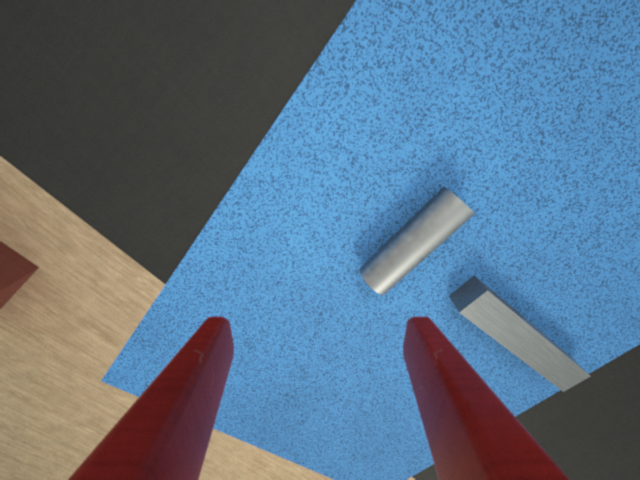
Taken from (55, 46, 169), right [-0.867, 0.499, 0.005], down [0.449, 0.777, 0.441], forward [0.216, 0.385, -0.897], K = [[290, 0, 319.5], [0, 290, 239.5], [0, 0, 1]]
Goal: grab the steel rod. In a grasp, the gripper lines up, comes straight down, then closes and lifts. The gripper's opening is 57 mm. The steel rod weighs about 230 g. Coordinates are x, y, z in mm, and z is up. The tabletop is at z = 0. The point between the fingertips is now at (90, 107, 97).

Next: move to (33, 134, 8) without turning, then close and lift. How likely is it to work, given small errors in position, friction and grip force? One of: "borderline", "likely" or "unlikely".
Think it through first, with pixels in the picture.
Open fingertips: (376, 218) and (471, 218)
Their height above the table: 8 mm
Way in: clear.
The fingers overlap it by 16 mm from their tips.
Width at the pads: 38 mm
Once gripped, the pads press on it head-on.
Weight: about 230 g
Center of mass: (412, 243), 19 mm horizontally from the middle of where it's gripped
The pads can hold that.
Answer: likely

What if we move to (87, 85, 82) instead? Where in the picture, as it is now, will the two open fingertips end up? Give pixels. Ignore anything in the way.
(211, 258) and (376, 258)

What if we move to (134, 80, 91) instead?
(87, 318) and (252, 318)

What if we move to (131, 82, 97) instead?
(85, 333) and (260, 332)

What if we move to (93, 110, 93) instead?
(235, 335) and (398, 335)

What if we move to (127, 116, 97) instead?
(166, 389) and (320, 389)

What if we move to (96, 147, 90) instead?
(286, 389) and (424, 389)

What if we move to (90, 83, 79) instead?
(203, 252) and (364, 252)

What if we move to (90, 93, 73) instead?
(226, 266) and (374, 265)
